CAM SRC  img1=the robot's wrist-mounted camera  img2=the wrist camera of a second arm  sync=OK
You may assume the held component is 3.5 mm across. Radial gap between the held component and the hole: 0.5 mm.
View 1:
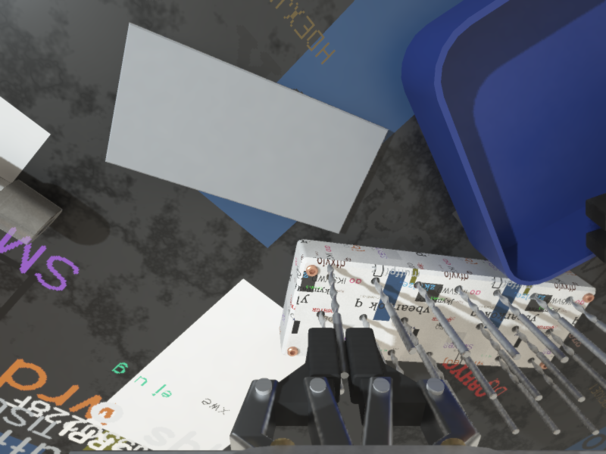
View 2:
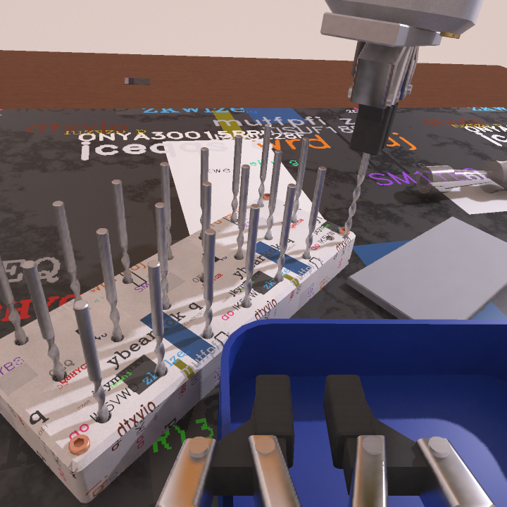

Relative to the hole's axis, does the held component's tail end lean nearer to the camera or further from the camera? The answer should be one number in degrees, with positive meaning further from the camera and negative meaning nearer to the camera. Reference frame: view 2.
7
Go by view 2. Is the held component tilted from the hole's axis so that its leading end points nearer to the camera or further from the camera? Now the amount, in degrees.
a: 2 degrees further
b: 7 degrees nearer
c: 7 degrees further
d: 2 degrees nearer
b
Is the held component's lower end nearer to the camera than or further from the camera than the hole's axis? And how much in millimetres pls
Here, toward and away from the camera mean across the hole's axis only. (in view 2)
0.5 mm nearer
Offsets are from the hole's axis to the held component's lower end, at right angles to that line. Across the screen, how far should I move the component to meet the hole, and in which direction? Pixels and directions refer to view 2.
7.5 mm to the left
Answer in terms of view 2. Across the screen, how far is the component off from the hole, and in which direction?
7.5 mm to the right
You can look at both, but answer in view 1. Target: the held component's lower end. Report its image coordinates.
(330, 266)
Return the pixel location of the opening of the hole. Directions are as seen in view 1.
(331, 276)
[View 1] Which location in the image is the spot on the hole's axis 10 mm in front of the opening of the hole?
(335, 289)
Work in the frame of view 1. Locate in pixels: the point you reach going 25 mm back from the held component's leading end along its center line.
(334, 300)
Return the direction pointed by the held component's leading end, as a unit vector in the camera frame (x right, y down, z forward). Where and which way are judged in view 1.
[0.00, -0.45, 0.89]
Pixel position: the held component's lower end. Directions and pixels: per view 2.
(345, 237)
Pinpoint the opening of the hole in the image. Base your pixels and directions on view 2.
(329, 237)
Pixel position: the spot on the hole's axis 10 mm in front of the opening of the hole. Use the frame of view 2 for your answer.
(333, 221)
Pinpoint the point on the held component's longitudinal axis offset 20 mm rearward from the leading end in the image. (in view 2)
(354, 201)
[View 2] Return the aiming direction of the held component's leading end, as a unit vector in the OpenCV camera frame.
[-0.14, 0.86, 0.49]
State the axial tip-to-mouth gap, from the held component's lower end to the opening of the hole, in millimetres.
2.3
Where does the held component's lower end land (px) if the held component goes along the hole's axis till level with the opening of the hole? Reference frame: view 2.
(344, 241)
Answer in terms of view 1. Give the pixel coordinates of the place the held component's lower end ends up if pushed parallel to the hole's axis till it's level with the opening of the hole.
(329, 264)
